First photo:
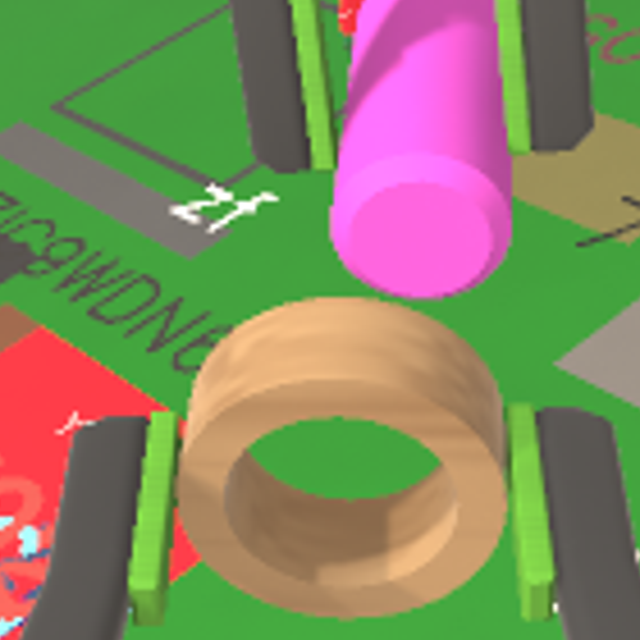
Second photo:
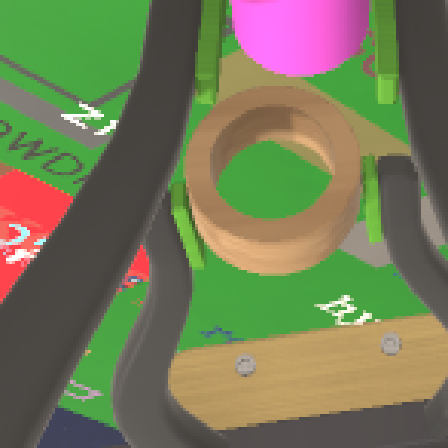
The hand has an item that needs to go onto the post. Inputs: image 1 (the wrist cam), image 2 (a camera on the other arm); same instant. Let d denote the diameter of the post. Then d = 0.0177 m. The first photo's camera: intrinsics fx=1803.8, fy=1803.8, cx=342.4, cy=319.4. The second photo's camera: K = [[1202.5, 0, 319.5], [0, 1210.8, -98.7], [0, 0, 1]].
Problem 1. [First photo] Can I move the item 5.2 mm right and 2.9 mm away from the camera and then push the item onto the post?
Yes. It's already straight, so go ahead.
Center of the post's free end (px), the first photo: [419, 240]
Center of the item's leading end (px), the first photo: [346, 419]
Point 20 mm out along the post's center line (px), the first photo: [411, 375]
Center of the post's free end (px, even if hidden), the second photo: [301, 24]
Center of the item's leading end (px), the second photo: [272, 160]
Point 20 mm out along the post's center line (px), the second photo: [302, 104]
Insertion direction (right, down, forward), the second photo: [0.00, -0.64, -0.77]
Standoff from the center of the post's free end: 29.6 mm
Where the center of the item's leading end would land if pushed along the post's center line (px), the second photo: [265, 49]
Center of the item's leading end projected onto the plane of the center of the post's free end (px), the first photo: [368, 212]
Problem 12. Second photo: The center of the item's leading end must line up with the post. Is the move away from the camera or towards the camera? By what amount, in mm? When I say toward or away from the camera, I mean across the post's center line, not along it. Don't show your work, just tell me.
Away, 3.5 mm
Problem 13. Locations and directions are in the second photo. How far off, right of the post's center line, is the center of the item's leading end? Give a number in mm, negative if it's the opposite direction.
-4.7
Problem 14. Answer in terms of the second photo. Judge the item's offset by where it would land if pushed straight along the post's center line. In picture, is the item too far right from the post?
No
